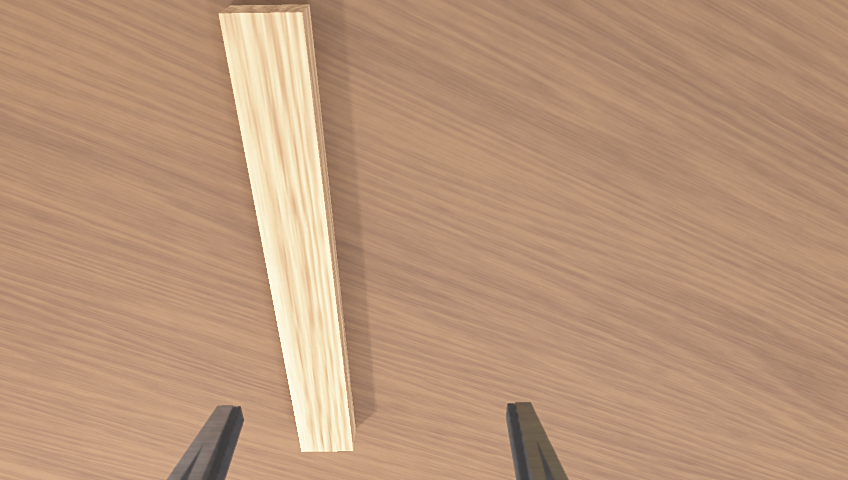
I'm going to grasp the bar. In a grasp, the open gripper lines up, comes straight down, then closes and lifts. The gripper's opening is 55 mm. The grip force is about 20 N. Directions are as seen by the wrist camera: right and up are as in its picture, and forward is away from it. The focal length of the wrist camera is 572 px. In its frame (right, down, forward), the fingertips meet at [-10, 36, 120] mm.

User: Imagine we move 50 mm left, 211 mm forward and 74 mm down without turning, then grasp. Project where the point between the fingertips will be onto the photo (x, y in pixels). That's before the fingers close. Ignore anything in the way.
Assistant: [320, 429]

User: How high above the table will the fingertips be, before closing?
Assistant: 10 mm

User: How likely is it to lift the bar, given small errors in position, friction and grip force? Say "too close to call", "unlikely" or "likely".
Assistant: likely

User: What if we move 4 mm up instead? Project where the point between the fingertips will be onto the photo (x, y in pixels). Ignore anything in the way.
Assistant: [374, 389]

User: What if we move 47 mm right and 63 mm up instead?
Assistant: [597, 107]
